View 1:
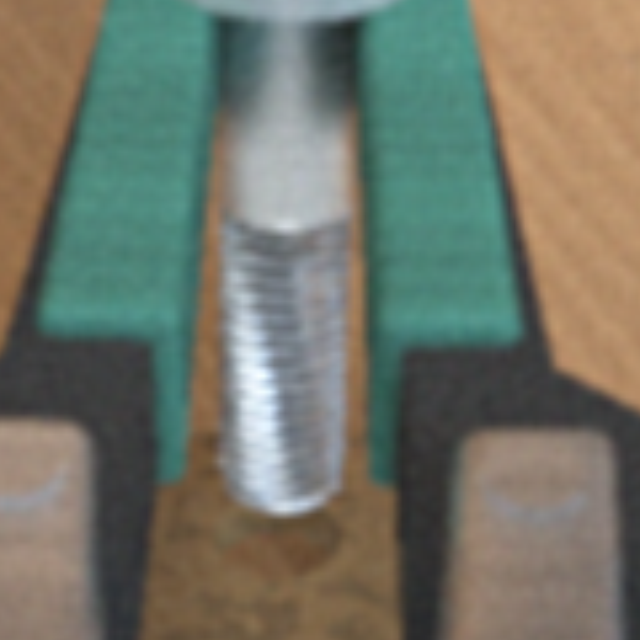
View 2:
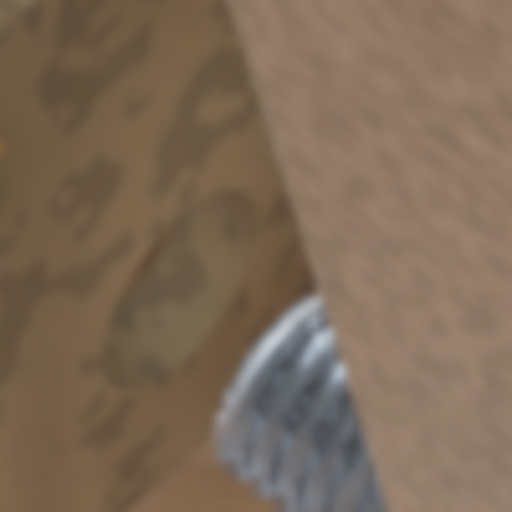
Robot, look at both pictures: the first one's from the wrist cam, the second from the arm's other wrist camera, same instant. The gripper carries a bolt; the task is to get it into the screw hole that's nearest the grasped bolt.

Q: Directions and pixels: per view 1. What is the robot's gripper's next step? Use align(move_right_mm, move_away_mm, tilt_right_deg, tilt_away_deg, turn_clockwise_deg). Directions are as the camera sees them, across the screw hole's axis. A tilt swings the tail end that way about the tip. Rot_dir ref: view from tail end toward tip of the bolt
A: align(-0.3, 0.0, 0, 0, 0)
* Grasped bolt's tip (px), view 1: [281, 475]
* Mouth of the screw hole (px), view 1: [276, 535]
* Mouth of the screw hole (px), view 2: [180, 291]
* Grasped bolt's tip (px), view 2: [279, 377]
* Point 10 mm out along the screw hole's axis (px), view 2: [339, 418]
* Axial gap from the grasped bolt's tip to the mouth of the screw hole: 6.5 mm
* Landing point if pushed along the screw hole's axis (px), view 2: [176, 294]
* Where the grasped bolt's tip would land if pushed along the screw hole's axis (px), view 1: [280, 535]
